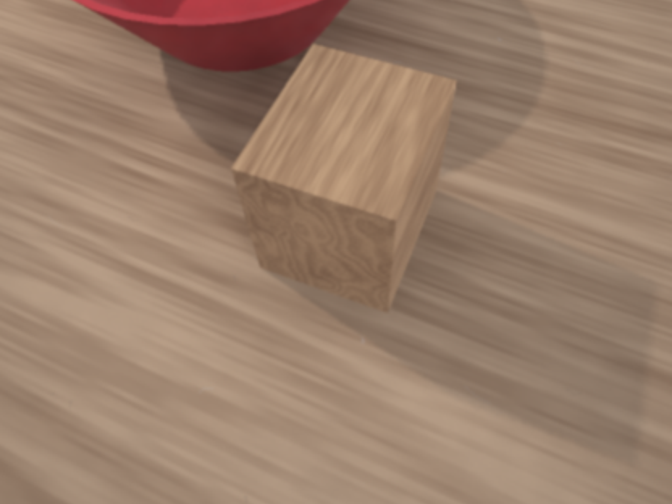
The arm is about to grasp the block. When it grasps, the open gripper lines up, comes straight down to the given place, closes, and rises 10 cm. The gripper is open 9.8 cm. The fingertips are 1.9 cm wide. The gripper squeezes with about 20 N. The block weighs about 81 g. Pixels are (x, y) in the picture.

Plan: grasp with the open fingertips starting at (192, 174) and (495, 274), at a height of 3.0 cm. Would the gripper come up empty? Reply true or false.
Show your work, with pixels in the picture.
Way in: clear.
The fingers overlap it by 2.4 cm from their tips.
Width at the pads: 4.6 cm
Once gripped, the pads press on it head-on.
Weight: about 81 g
Center of mass: (351, 181), 2.2 cm horizontally from the middle of where it's gripped
The pads can hold that.
Answer: false
